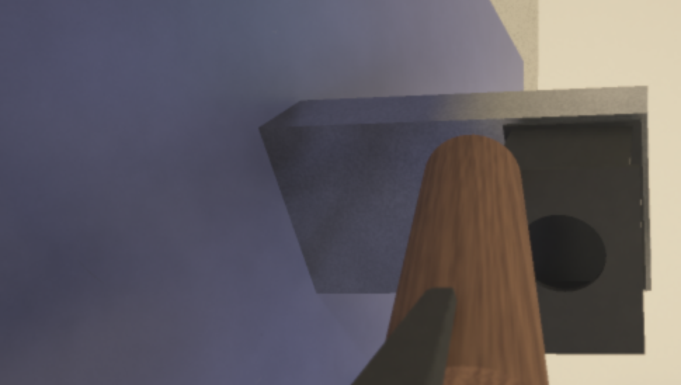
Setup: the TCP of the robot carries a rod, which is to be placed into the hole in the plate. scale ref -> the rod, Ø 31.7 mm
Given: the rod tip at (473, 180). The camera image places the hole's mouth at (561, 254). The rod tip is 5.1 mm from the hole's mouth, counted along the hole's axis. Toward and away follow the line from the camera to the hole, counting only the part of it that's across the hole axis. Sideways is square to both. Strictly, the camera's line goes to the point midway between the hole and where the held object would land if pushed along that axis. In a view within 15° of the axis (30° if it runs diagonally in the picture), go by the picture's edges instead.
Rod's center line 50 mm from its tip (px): (469, 253)
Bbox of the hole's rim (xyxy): [516, 215, 606, 291]
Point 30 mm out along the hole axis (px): (549, 304)
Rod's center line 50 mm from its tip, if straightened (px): (426, 260)
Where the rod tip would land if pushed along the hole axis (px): (476, 174)
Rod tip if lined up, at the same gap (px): (559, 262)
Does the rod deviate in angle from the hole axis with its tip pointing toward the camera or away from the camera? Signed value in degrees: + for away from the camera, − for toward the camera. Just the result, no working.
7
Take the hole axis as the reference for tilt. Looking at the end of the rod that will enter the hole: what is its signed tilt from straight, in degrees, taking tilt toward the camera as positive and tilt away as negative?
-7°
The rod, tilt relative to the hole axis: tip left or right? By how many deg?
Left, 11°
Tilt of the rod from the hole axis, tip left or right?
Left
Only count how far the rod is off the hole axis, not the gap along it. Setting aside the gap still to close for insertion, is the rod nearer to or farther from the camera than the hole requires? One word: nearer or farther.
nearer
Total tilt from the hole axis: 14°
